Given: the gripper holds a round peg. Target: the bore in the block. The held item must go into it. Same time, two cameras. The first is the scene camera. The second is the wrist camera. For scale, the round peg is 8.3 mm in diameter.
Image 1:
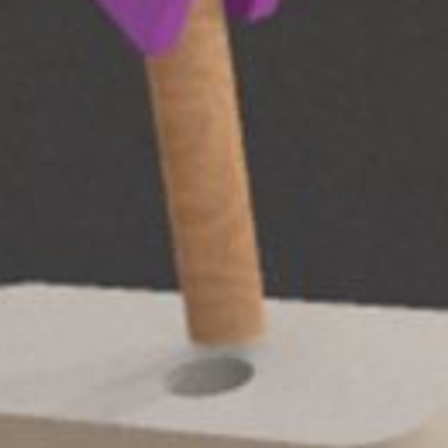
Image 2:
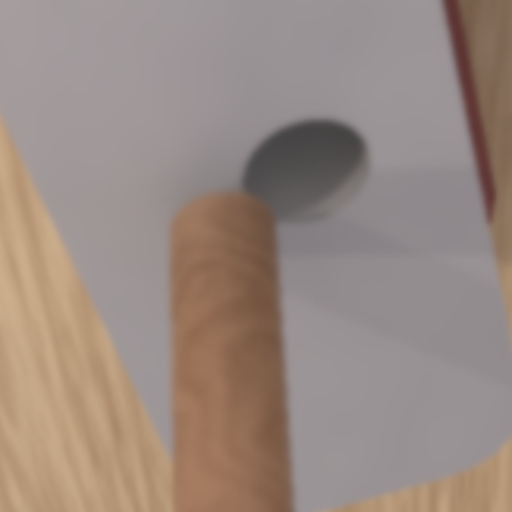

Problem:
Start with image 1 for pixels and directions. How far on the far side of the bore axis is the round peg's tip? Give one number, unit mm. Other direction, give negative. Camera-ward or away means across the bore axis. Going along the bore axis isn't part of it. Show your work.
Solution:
Image 1: leading end at (227, 333), bore at (208, 377)
Image 2: leading end at (222, 231), bore at (306, 173)
Let g be the gap along the axis, d the offset away from image 1's camera, and s the offset to the right in image 1
s ≈ 2.7 mm
In image 1 it looks 4.2 mm out along the axis: 0.92 g + 0.4 d = 4.2
In image 2 it looks -7.0 mm across the axis (right is positive): -0.81 d - 0.58 s = -7.0
Solving: g = 1.6 mm, d = 6.7 mm
So: 6.7

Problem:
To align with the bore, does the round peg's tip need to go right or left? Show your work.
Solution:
Leading end at (227, 333), bore at (208, 377)
Gap along the axis ≈ 1.6 mm
Pushed straight in, it lands at (229, 347)
Its miss has a component of 25.7 px right
Scale that way ≈ 9.7 px/mm
Offset = 25.7 / 9.7 = 2.6 mm
So: Left

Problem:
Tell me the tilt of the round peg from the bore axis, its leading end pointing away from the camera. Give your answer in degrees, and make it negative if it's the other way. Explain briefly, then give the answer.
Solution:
If it were straight, the round peg would be seen about 67° from end-on
It's seen about 74° from end-on
Its tail end leans 74 - 67 = 7° away from the camera, so its leading end points toward the camera
So: -7

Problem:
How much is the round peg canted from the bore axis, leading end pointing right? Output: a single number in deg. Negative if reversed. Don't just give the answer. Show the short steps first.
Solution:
Leading end at (227, 333)
30 mm back along its center line: (186, 48)
If it were straight, that would be at (185, 56)
The difference has a component of 2.7 px right
At about 10.08 px/mm, that's 2.7 / 10.08 = 0.3 mm
Its tail end leans asin(0.3 / 30) = 1° that way, so its leading end points left
So: -1
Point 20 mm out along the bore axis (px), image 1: (179, 193)
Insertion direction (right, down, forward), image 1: [0.17, 0.88, 0.44]
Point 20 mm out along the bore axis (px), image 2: (347, 358)
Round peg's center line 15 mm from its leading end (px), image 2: (228, 380)
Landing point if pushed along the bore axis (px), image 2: (220, 217)

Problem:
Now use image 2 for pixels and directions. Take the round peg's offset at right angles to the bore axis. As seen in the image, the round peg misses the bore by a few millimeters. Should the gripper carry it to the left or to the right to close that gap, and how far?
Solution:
To the right, 7.0 mm
